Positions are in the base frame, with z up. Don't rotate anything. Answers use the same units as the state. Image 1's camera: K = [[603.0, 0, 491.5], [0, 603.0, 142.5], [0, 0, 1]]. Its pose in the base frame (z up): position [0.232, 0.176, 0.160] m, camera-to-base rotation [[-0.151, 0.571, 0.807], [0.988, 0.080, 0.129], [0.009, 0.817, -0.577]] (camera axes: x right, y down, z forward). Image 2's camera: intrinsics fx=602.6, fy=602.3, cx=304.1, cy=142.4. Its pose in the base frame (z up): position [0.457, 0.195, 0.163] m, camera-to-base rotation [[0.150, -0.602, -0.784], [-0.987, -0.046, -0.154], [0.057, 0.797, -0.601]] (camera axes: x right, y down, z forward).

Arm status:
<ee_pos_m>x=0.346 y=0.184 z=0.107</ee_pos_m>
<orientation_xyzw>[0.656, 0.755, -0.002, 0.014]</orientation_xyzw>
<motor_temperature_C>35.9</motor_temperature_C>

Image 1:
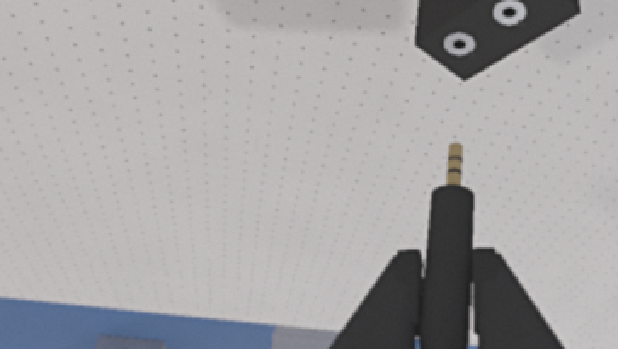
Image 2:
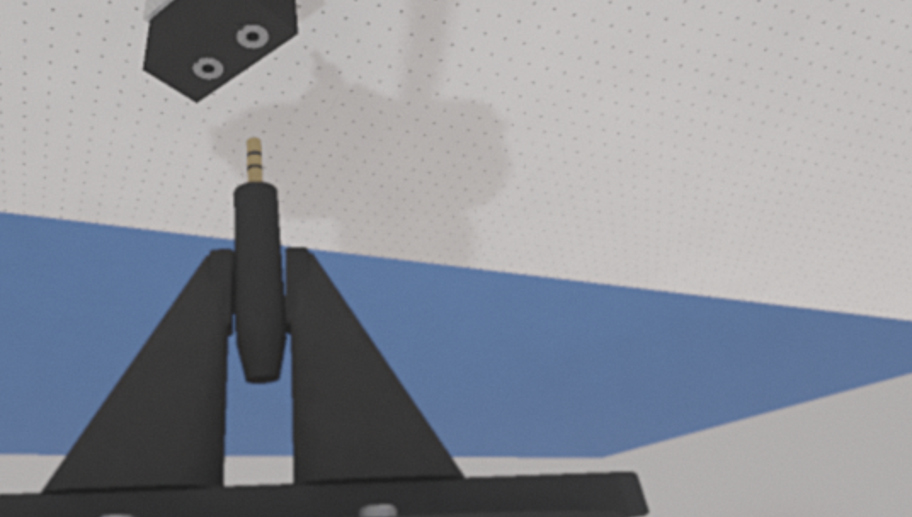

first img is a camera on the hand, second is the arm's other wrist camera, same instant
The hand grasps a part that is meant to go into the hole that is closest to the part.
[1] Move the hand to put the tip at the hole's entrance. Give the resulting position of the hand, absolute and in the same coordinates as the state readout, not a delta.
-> x=0.347 y=0.184 z=0.074

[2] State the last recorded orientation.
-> [0.656, 0.755, -0.002, 0.014]

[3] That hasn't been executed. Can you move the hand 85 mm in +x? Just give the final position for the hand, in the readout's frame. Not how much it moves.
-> x=0.431 y=0.184 z=0.107
